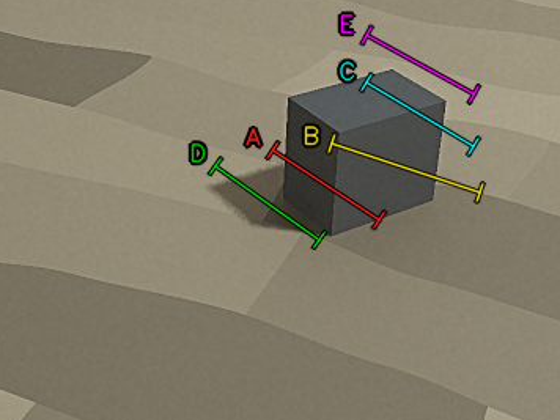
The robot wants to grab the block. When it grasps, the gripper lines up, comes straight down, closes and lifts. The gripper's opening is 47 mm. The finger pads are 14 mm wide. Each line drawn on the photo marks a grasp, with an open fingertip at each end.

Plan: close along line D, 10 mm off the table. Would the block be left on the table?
Yes
